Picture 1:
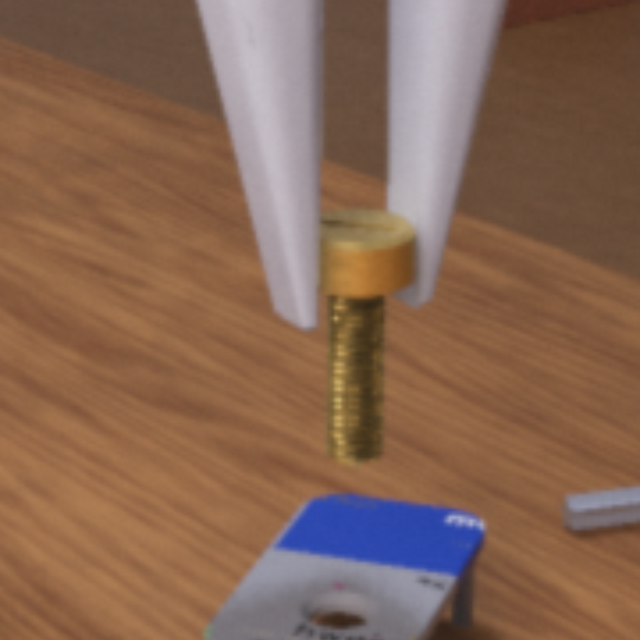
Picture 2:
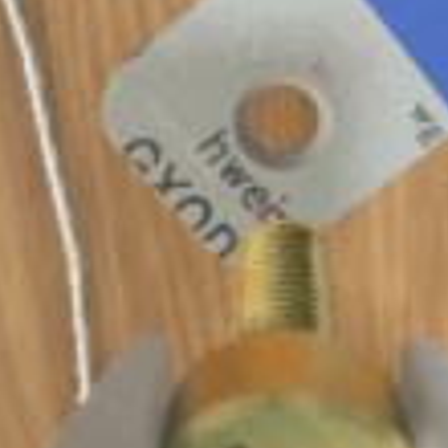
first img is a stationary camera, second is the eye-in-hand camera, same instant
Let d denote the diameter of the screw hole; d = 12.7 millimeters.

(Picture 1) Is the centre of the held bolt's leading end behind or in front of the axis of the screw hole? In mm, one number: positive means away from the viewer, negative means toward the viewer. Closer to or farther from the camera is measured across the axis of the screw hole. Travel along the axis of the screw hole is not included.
-5.2
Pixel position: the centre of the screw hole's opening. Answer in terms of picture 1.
(339, 610)
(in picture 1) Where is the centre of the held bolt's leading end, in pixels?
(354, 454)
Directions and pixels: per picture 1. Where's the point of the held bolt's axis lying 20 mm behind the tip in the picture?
(355, 363)
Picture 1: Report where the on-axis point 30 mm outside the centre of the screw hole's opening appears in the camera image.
(340, 482)
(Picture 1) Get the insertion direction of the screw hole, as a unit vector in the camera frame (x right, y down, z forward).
[0.03, 0.89, 0.46]
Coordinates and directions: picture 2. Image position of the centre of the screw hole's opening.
(283, 123)
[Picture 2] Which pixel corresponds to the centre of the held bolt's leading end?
(282, 257)
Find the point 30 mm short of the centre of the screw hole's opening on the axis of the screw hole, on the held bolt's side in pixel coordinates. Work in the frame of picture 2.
(285, 190)
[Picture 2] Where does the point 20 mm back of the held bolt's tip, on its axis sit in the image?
(283, 335)
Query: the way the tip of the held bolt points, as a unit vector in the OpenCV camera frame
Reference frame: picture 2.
[-0.01, -0.30, 0.95]
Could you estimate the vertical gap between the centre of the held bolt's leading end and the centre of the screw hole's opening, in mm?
38.8
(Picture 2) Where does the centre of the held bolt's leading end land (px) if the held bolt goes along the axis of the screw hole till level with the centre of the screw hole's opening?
(280, 157)
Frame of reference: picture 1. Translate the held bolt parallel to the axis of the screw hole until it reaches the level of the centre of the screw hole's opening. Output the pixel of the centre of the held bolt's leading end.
(352, 621)
